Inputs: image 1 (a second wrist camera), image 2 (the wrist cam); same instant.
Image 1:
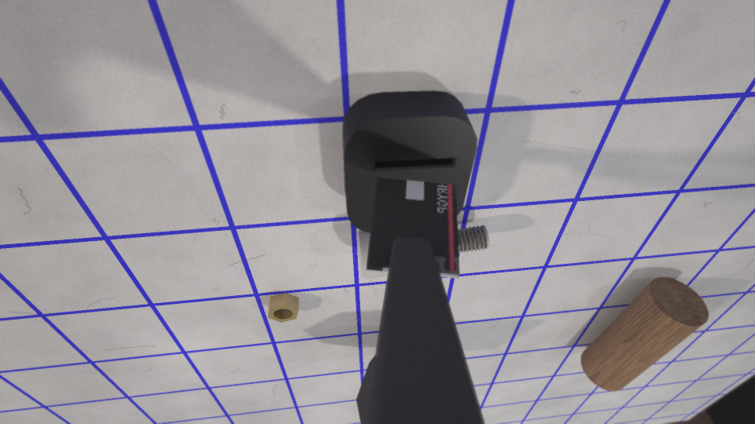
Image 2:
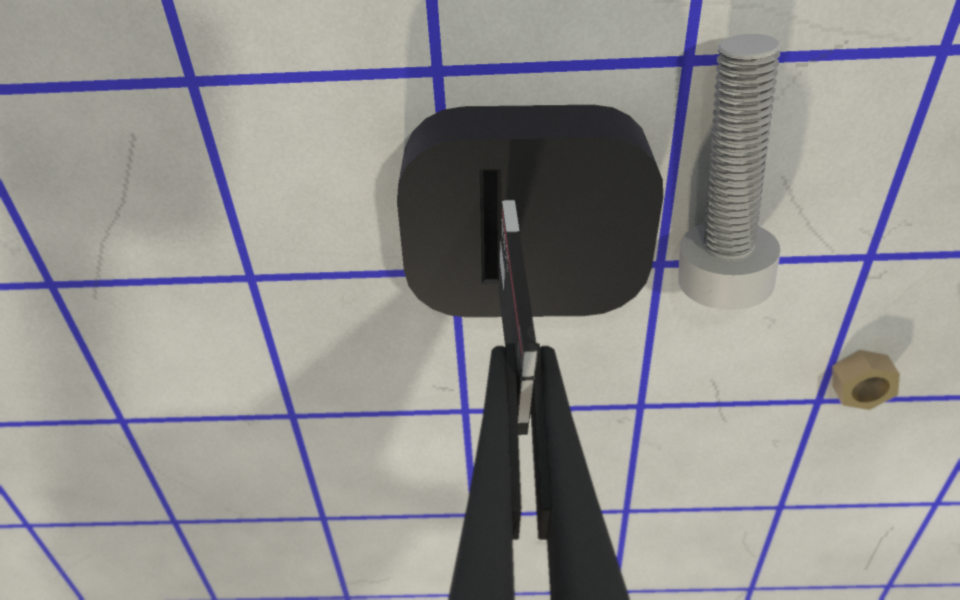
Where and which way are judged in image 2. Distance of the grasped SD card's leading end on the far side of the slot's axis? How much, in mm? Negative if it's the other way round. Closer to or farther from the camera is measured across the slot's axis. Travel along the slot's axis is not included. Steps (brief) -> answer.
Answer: Image 2: leading end at (505, 248), slot at (490, 230)
Image 1: leading end at (416, 183), slot at (415, 164)
Let g be the gap along the axis, d the offset away from image 2's camera, and s the offset to the right in image 2
s ≈ 2.7 mm
In image 2 it looks 3.5 mm out along the axis: 0.55 g + 0.84 d - 0.01 s = 3.5
In image 1 it looks 5.5 mm out along the axis: 0.66 g - 0.2 d + 0.72 s = 5.5
Solving: g = 5.6 mm, d = 0.6 mm
Answer: 0.6
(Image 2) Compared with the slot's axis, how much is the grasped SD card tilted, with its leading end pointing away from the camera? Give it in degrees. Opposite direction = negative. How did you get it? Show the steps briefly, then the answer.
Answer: Leading end at (505, 248)
30 mm back along its center line: (524, 386)
If it were straight, that would be at (511, 362)
The difference has a component of 27.2 px farther from the camera
At about 4.64 px/mm, that's 27.2 / 4.64 = 5.9 mm
Its rear end leans asin(5.9 / 30) = 11° that way, so its leading end points closer to the camera
Answer: -11
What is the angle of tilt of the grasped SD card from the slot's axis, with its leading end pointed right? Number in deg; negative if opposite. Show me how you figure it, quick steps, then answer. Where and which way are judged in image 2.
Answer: Leading end at (505, 248)
30 mm back along its center line: (524, 386)
If it were straight, that would be at (511, 362)
The difference has a component of 13.2 px right
At about 6.5 px/mm, that's 13.2 / 6.5 = 2.0 mm
Its rear end leans asin(2.0 / 30) = 4° that way, so its leading end points left
Answer: -4
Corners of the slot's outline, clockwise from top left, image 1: (376, 163), (454, 159), (453, 165), (375, 169)
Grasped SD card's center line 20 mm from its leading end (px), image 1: (414, 235)
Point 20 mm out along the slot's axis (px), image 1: (427, 210)
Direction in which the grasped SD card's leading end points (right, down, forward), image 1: [0.07, -0.76, 0.64]
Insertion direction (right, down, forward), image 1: [-0.12, -0.72, 0.69]
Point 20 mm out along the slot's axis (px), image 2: (492, 295)
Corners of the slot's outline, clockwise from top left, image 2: (483, 172), (497, 172), (497, 281), (484, 281)
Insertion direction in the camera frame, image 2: [0.00, -0.63, 0.78]
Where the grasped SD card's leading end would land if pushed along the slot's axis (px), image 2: (505, 232)
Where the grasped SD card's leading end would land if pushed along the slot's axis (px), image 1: (413, 171)
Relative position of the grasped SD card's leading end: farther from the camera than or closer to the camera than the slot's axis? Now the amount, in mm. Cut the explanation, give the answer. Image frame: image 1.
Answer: Farther, 2.4 mm
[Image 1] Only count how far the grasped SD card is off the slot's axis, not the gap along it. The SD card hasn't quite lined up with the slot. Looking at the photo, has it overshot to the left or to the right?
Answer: It has overshot to the left.
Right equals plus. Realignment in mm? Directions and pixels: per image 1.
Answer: 1.2 mm
